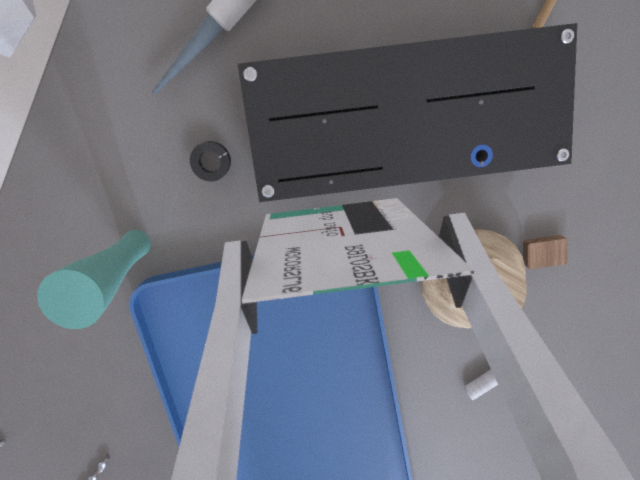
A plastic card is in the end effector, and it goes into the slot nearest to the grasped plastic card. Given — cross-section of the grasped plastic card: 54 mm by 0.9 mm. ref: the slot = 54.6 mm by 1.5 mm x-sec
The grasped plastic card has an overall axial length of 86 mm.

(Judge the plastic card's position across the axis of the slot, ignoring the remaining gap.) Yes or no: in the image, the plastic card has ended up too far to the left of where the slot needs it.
Yes

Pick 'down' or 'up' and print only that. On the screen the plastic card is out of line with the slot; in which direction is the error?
down

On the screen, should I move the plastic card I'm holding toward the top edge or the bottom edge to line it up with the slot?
top

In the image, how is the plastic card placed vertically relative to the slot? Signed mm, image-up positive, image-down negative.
-5.5 mm
